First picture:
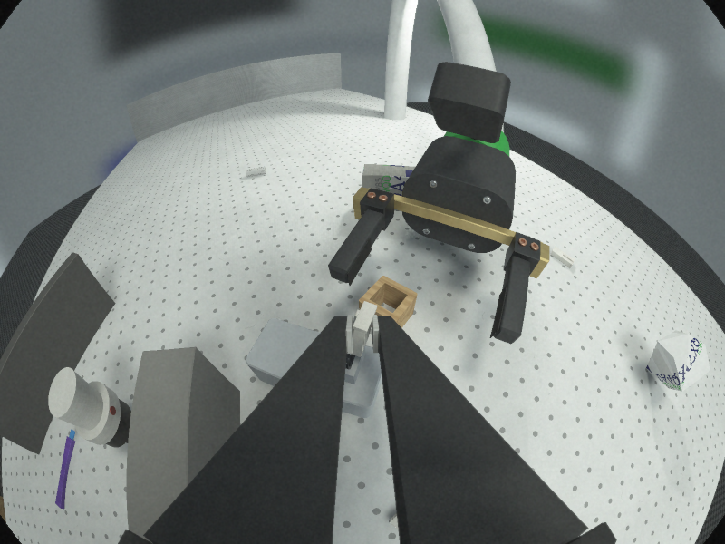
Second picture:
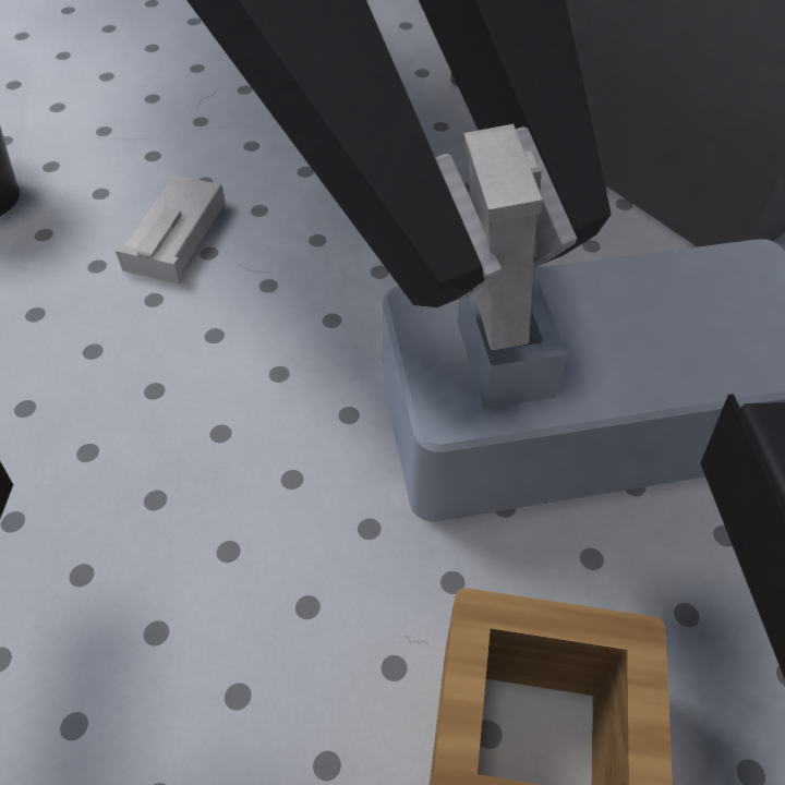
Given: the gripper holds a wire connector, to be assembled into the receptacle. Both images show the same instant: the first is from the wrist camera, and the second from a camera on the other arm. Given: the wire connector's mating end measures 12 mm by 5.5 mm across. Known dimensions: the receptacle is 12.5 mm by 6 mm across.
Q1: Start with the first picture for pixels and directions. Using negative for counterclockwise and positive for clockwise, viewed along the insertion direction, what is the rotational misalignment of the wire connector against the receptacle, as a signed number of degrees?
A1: +2°
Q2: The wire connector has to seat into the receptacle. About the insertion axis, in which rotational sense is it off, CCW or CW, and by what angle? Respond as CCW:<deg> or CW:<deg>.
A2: CW:2
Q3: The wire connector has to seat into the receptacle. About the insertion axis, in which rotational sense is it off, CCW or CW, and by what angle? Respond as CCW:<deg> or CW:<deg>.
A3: CW:2
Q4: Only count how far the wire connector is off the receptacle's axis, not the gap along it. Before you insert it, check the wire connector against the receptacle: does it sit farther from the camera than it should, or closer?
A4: Farther
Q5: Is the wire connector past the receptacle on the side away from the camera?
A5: Yes
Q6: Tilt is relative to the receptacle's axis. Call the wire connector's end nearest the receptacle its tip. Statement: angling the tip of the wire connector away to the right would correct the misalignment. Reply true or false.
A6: true
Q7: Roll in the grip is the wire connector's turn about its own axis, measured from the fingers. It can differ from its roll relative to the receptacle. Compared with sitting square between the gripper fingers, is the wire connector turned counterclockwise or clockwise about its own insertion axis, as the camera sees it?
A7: Clockwise
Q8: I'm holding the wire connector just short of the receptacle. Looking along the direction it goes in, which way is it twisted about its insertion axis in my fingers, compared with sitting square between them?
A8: Clockwise
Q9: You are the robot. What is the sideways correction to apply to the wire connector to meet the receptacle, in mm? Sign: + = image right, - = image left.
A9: -5.7 mm
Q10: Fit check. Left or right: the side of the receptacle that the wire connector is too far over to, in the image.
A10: Right
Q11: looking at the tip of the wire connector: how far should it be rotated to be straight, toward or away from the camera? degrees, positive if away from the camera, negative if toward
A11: -2°
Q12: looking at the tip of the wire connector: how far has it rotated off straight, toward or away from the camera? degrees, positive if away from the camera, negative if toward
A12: +2°
